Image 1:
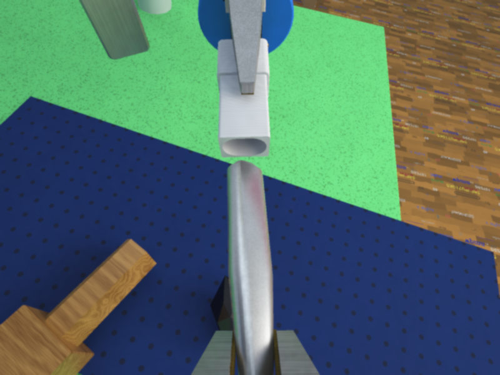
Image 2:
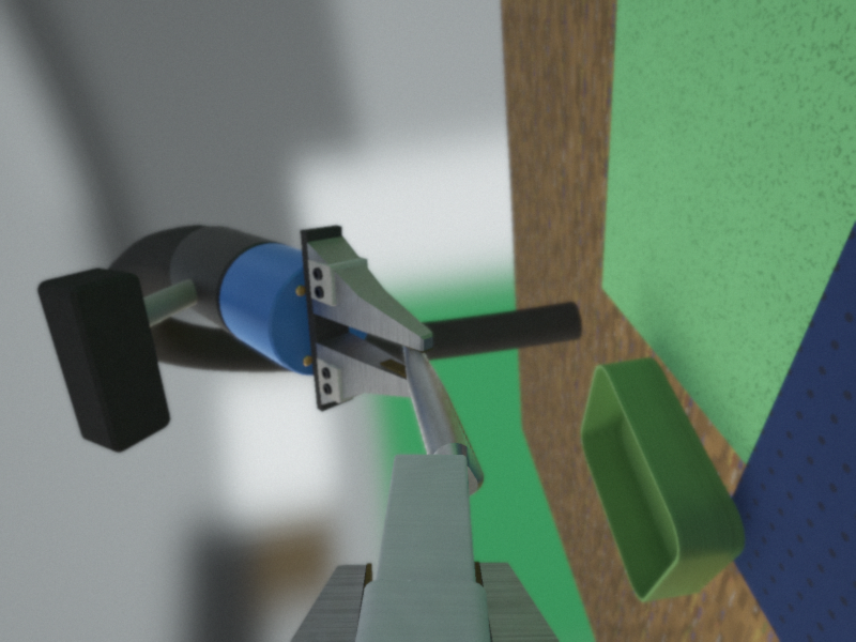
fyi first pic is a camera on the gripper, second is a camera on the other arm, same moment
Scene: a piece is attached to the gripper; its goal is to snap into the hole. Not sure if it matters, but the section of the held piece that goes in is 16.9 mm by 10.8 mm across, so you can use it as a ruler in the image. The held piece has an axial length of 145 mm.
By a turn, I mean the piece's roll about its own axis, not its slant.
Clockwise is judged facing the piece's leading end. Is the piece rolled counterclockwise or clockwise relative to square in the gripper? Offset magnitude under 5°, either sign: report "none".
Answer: counterclockwise

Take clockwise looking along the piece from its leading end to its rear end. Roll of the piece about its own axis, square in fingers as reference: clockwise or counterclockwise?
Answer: counterclockwise
